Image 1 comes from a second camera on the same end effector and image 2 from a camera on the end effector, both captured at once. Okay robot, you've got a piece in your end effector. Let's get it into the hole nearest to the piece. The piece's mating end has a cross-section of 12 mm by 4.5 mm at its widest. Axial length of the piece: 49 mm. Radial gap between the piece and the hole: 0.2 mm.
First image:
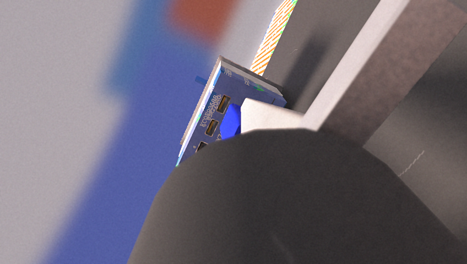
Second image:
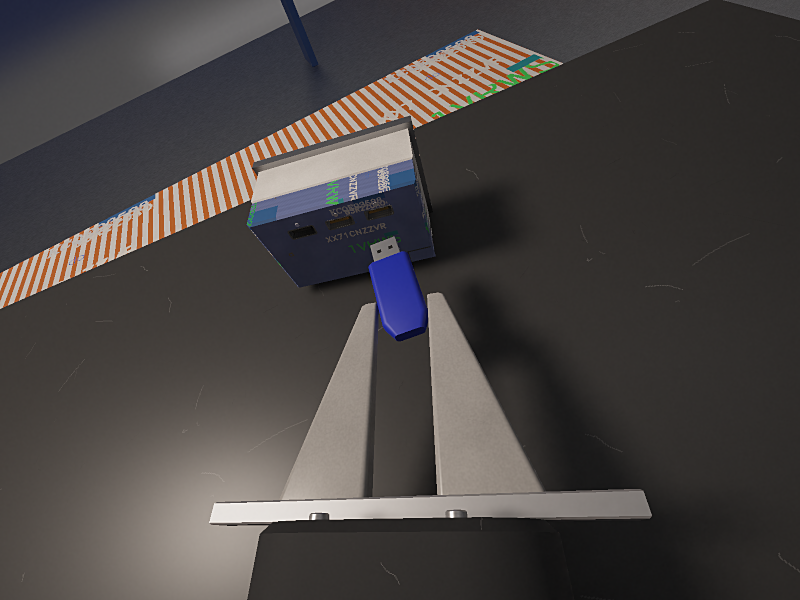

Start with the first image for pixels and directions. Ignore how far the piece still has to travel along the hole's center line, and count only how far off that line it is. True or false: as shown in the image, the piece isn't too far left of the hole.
True
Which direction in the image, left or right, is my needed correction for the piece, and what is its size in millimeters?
Left, 3.7 mm
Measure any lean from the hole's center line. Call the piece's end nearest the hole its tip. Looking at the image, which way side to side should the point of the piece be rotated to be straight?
Right
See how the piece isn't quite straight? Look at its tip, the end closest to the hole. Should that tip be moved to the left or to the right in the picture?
Right
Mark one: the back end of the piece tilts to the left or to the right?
right
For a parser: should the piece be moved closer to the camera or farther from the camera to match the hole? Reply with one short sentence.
It should be moved closer to the camera.
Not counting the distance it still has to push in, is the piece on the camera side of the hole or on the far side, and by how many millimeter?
On the far side, 1.6 mm.
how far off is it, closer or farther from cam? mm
farther, 1.6 mm
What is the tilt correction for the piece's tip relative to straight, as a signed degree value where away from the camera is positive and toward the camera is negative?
-8°
